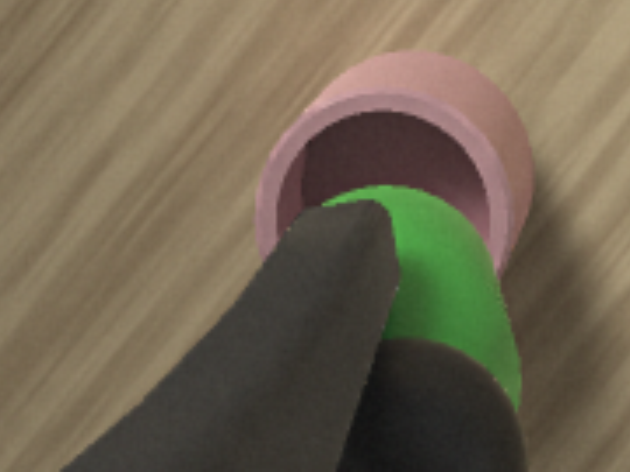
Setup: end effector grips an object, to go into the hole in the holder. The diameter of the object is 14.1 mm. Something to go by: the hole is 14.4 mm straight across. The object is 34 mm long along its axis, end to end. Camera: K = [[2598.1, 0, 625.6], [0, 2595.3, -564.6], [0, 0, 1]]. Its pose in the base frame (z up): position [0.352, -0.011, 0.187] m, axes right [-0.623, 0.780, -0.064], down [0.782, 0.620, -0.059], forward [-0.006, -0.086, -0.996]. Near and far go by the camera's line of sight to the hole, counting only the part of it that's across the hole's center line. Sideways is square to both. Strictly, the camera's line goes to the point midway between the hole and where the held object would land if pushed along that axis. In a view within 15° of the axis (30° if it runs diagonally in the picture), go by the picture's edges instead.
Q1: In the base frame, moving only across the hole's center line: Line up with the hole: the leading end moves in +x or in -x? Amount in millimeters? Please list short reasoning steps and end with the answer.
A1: Move right ≈ -2.6 mm, along [-0.12, 0.99, 0.00]
Move away from the camera ≈ -0.2 mm, along [0.99, 0.12, 0.00]
x: -2.6 × -0.12 + -0.2 × 0.99 = 0.1 mm
Answer: 0.1 mm +x
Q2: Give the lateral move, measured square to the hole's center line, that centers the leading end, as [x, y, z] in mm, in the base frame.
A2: [0.1, -2.6, 0.0]
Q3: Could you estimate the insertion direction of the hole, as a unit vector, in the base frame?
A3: [0.00, 0.00, -1.00]
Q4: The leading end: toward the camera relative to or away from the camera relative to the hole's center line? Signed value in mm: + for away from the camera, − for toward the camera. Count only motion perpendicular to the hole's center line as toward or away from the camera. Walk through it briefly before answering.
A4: Leading end at (382, 299), hole at (382, 219)
Gap along the axis ≈ 13.6 mm
Pushed straight in, it lands at (414, 243)
Its miss has a component of 2.9 px away from the camera
Scale that way ≈ 15.16 px/mm
Offset = 2.9 / 15.16 = 0.2 mm
Answer: +0.2
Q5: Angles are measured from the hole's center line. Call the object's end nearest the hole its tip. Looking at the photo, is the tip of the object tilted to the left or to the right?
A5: To the left.
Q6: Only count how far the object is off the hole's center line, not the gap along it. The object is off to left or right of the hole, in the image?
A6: Right
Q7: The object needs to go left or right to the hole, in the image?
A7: Left
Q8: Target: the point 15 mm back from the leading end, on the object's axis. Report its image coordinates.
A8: (392, 383)
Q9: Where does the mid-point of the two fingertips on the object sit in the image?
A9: (378, 401)
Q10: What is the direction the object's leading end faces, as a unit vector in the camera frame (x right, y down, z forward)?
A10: [-0.13, 0.02, 0.99]
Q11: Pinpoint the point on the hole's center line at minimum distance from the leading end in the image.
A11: (347, 273)
